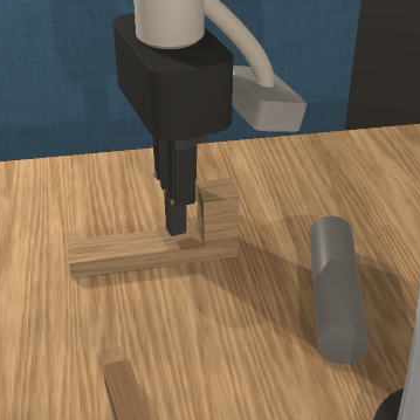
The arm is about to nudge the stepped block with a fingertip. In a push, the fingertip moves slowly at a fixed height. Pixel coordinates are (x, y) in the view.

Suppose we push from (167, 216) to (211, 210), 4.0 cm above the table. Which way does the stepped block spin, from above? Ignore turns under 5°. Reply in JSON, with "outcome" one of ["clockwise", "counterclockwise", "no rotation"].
{"outcome": "no rotation"}
